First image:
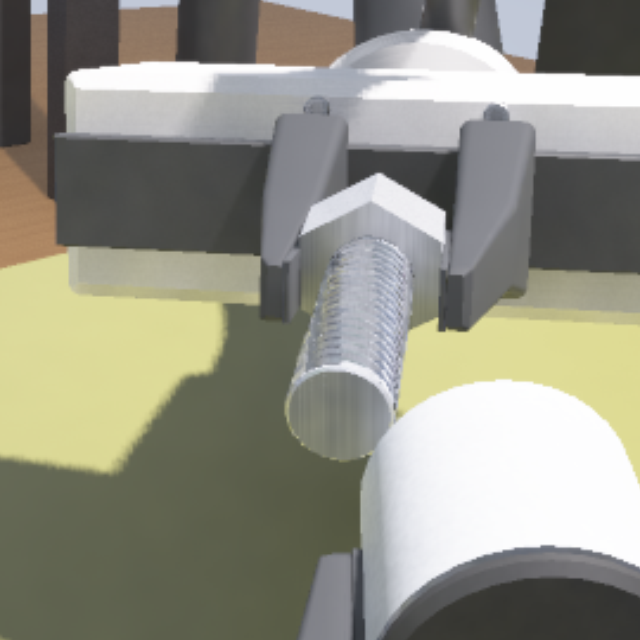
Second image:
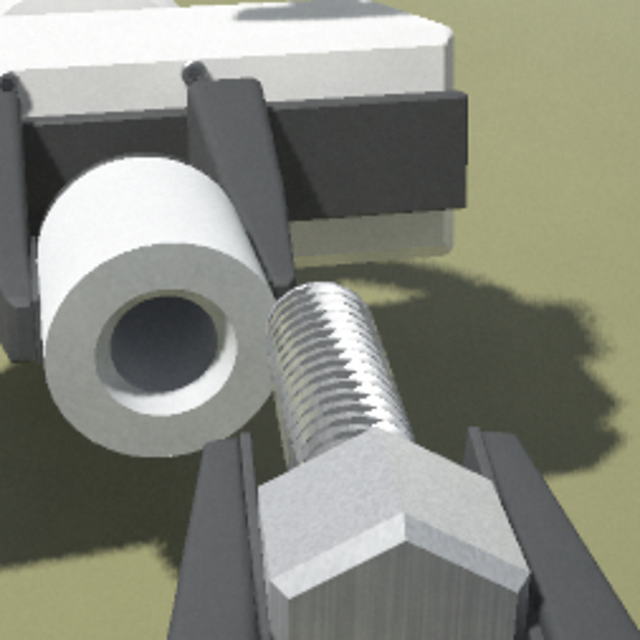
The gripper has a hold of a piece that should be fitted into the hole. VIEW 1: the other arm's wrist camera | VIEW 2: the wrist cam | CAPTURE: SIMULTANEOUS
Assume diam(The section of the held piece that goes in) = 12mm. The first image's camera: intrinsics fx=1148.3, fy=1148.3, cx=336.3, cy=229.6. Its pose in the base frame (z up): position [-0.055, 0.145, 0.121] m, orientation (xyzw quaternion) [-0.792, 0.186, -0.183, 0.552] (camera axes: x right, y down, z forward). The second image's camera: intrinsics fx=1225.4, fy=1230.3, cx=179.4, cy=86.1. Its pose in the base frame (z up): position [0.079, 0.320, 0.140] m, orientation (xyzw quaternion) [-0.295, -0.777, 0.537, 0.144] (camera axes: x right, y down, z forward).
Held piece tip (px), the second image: (318, 328)
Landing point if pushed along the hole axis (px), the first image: (339, 453)
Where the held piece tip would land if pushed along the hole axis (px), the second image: (303, 297)
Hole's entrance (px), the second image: (166, 353)
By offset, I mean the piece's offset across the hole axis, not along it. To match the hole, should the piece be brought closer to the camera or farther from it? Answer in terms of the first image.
Farther
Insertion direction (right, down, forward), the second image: [-0.14, -0.32, 0.94]
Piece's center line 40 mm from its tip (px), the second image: (384, 586)
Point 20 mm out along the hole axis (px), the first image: (474, 398)
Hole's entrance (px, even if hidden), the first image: (496, 499)
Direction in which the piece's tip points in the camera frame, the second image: [-0.02, -0.31, 0.95]
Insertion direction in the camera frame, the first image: [0.00, 0.38, -0.93]
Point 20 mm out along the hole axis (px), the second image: (192, 459)
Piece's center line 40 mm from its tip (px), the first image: (374, 260)
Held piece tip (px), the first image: (339, 415)
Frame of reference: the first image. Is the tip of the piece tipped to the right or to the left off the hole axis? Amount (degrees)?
Left, 7 deg
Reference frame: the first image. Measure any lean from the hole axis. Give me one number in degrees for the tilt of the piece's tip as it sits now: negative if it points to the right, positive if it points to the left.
+7°
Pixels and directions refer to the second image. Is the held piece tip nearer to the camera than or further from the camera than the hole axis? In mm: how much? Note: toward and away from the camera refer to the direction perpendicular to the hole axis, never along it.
Nearer, 0.5 mm
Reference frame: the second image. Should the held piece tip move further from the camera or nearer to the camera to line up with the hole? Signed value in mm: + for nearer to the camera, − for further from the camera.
-0.5
